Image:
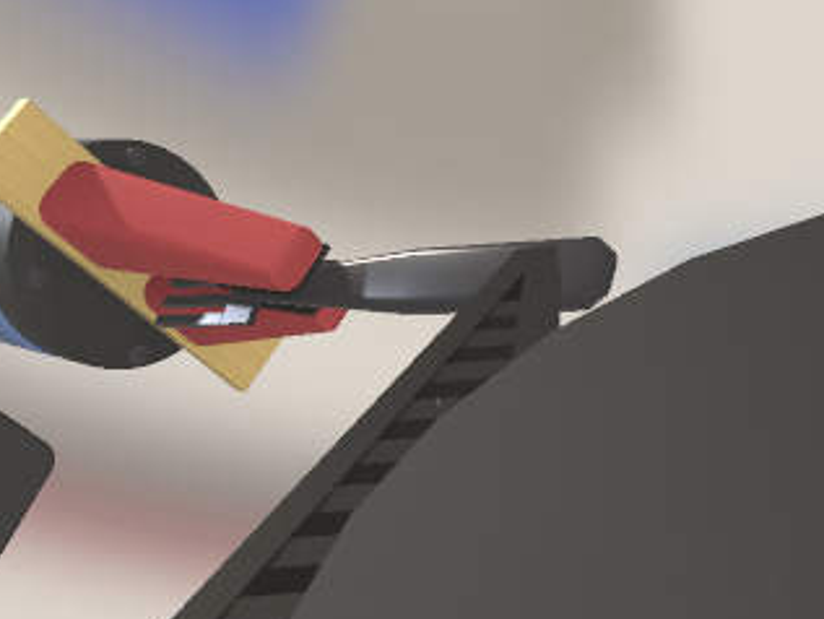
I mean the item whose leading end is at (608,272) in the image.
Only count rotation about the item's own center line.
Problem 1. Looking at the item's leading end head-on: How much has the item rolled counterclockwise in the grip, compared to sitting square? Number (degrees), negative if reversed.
12
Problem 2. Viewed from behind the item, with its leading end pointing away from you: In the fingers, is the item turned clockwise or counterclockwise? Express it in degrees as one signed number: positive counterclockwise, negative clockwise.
-12
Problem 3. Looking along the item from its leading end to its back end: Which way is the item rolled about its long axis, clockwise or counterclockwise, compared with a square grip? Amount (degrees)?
Counterclockwise, 12°
